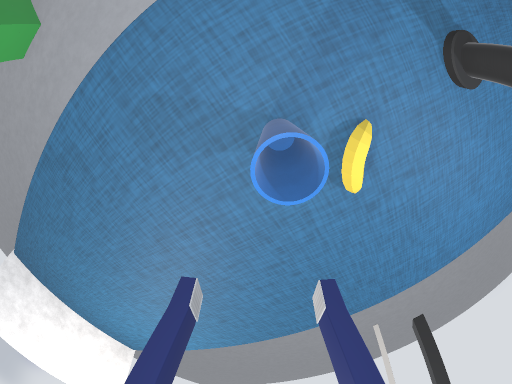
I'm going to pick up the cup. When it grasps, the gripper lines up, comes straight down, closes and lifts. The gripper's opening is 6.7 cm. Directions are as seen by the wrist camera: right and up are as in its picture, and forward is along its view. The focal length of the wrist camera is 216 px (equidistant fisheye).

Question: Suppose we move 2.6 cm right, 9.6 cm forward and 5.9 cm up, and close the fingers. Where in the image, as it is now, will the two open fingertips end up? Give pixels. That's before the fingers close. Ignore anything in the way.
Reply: (249, 189) and (317, 190)

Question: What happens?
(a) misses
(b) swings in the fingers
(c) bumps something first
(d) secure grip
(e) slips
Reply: e

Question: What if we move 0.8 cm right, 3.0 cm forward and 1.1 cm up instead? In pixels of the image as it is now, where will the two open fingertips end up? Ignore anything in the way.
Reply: (220, 255) and (315, 256)

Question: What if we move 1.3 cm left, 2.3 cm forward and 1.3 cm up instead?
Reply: (188, 254) and (288, 257)
